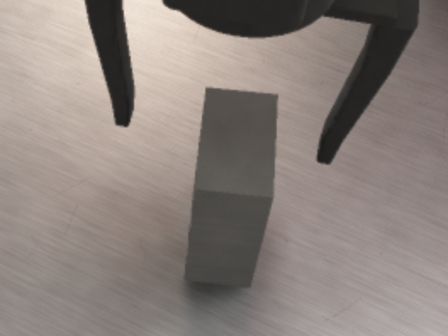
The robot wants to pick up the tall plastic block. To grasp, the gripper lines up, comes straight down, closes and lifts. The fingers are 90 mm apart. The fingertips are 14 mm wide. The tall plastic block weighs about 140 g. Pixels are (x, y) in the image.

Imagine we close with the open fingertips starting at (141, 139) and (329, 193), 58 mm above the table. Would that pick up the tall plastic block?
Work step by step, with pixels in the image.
Way in: clear.
The fingers overlap it by 22 mm from their tips.
Width at the pads: 35 mm
Once gripped, the pads press on it about 10° from head-on.
Weight: about 140 g
Center of mass: (228, 191), 2 mm horizontally from the middle of where it's gripped
The pads can hold that.
Answer: Yes.
